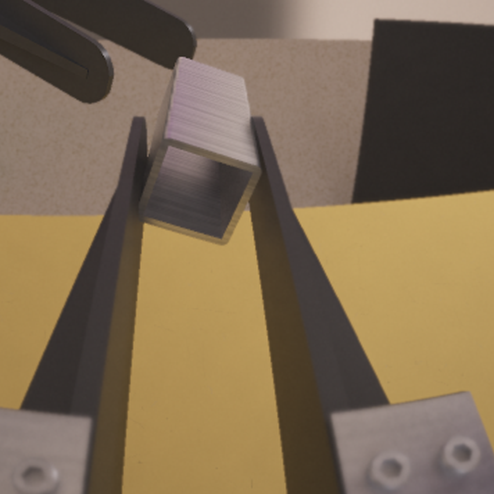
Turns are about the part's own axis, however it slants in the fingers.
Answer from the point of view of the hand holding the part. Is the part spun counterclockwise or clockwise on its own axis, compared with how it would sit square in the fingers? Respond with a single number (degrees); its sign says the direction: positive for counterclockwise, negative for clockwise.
-19

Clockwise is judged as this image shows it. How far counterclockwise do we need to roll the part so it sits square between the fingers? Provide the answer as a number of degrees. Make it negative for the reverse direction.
19

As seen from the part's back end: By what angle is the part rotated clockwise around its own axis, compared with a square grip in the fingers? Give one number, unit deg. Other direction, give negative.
19

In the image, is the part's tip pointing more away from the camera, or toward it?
away
